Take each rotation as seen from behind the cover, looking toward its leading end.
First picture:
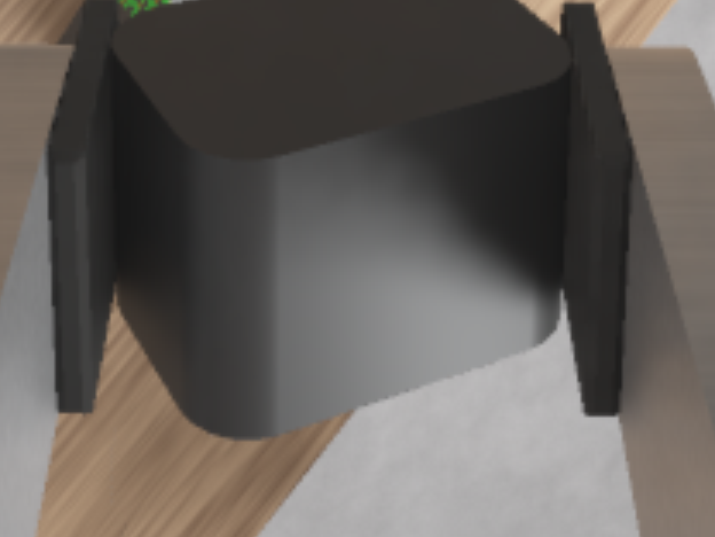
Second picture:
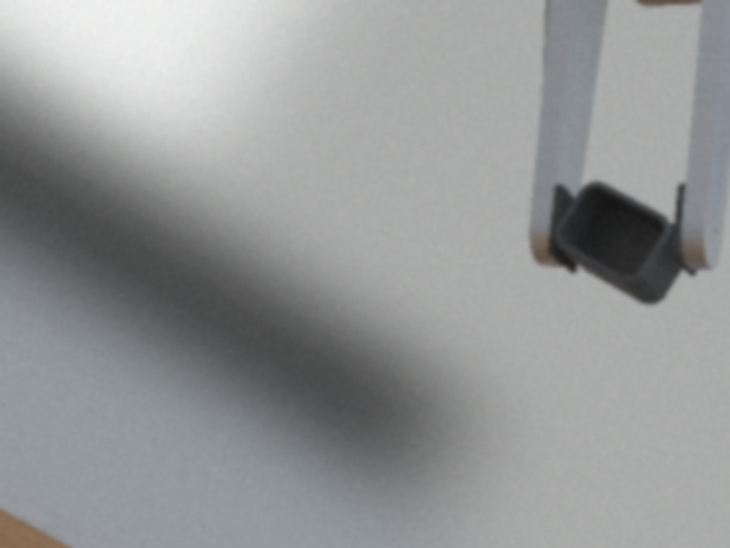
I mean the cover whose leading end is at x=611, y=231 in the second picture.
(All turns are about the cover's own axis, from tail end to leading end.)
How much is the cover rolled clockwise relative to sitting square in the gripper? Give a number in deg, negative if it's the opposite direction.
-27
